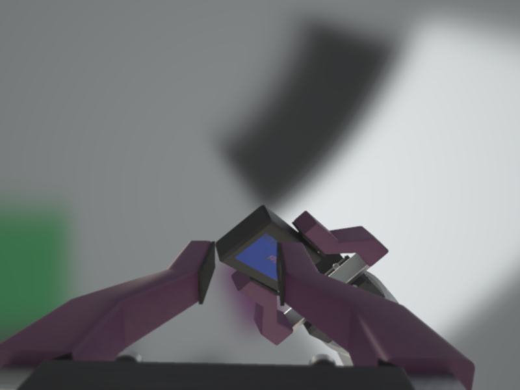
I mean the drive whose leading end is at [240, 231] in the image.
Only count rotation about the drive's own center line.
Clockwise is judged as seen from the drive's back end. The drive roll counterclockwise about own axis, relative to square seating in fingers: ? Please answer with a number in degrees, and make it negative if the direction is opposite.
7.3
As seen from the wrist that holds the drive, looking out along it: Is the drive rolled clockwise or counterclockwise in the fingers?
Counterclockwise
